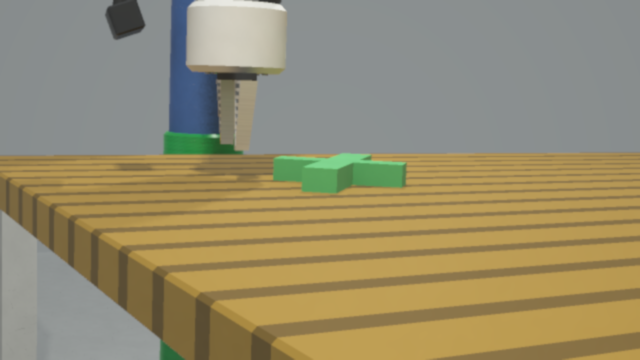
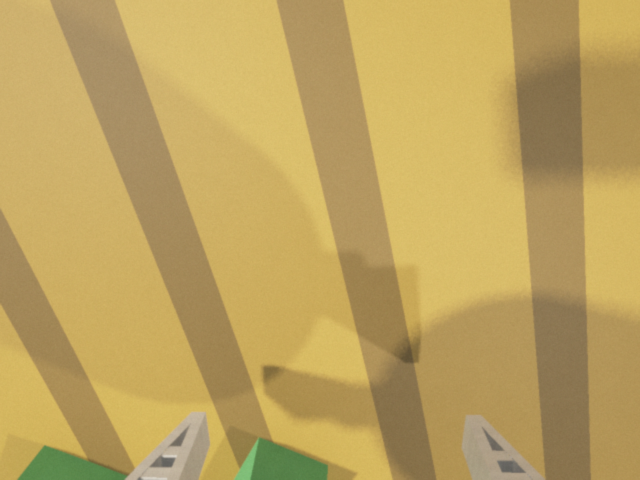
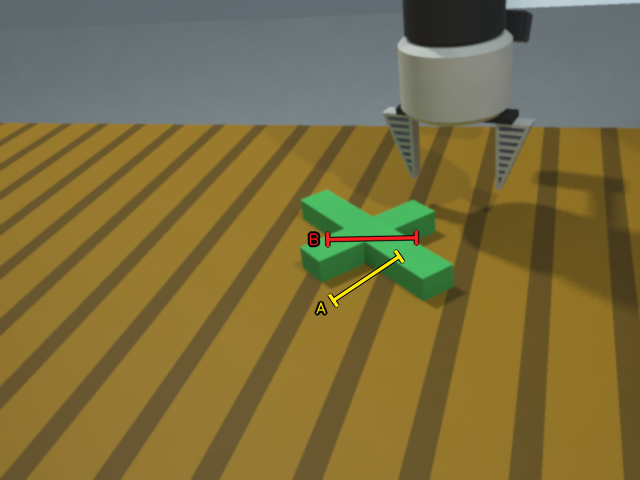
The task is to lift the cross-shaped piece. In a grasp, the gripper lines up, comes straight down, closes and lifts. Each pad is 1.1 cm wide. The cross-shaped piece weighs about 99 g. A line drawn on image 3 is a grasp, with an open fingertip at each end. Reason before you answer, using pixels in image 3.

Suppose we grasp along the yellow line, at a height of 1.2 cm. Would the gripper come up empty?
Open fingertips: (333, 300) and (399, 256)
Way in: a finger hits the cross-shaped piece at (408, 249).
Answer: Yes
